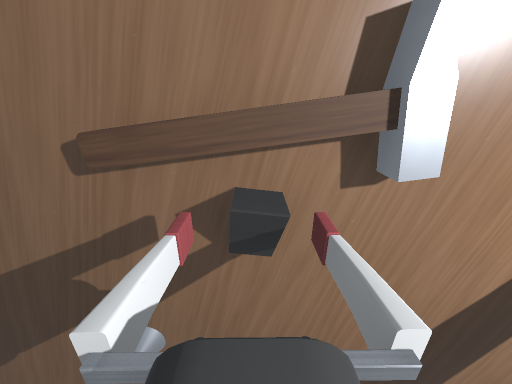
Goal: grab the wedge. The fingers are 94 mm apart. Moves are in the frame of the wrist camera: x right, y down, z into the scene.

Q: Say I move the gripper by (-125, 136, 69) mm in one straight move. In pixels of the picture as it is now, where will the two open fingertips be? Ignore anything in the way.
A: (97, 340) and (183, 339)

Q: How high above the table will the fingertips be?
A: 18 mm

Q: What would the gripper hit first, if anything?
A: Nothing

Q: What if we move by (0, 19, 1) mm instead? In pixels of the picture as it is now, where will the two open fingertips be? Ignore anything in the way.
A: (193, 250) and (312, 250)

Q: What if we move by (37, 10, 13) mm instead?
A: (241, 235) and (352, 235)

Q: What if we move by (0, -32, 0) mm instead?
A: (192, 186) and (312, 186)

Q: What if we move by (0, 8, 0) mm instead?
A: (192, 236) and (312, 236)

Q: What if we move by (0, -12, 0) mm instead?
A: (192, 211) and (312, 211)

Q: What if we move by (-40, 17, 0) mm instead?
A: (141, 248) and (262, 247)

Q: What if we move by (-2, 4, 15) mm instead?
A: (195, 229) and (305, 228)
